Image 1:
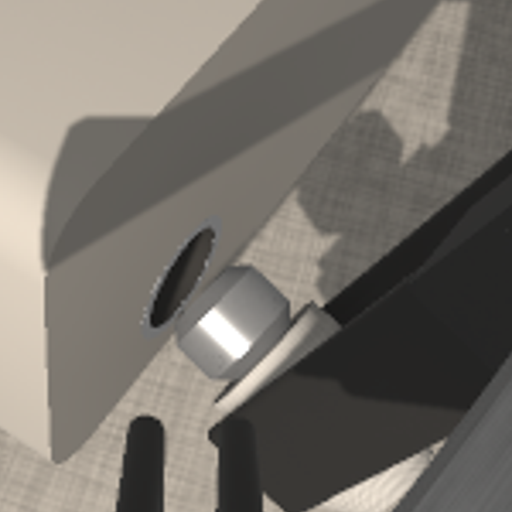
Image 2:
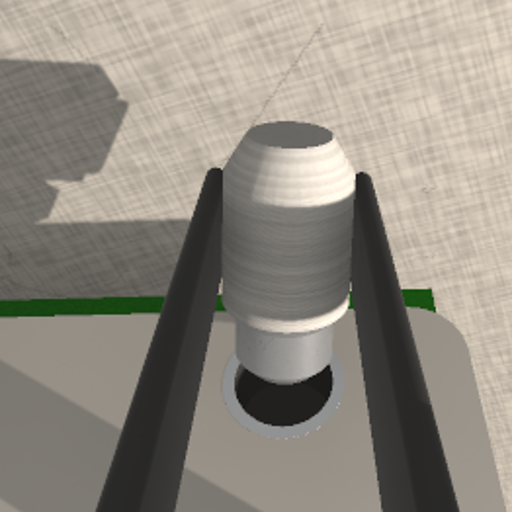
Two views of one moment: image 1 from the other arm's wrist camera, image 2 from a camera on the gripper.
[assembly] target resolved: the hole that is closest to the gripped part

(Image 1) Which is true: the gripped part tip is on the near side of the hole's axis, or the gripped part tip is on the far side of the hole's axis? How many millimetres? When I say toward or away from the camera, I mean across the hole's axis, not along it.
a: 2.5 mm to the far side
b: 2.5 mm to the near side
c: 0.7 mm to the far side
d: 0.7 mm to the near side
c
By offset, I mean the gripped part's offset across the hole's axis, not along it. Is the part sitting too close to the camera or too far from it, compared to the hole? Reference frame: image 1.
Too far
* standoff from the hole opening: 4.0 mm
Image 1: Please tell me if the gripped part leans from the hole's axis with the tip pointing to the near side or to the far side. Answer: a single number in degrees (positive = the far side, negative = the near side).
-14
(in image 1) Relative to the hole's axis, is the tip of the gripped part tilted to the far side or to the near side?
near side
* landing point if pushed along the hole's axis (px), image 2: (284, 375)
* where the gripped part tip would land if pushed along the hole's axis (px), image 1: (181, 281)
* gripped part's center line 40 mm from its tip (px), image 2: (289, 165)
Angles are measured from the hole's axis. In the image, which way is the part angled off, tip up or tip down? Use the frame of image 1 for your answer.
Tip up
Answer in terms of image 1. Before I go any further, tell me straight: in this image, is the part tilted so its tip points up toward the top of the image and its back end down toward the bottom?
Yes
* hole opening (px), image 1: (182, 277)
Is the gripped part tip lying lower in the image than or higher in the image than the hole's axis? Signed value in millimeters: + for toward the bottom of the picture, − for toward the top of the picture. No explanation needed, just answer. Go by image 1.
0.6
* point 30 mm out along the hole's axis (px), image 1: (337, 369)
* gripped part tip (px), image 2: (283, 362)
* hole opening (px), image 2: (283, 380)
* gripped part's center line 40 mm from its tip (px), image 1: (375, 459)
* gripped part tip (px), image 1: (201, 293)
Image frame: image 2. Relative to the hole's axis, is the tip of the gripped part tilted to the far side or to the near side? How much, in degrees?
near side, 18 degrees
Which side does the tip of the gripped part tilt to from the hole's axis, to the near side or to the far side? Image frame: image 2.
near side
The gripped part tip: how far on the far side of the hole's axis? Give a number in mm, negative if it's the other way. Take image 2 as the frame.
0.9
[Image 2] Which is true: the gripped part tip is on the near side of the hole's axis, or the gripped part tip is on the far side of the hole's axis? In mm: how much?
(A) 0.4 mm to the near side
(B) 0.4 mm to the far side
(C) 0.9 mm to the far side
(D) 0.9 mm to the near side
C
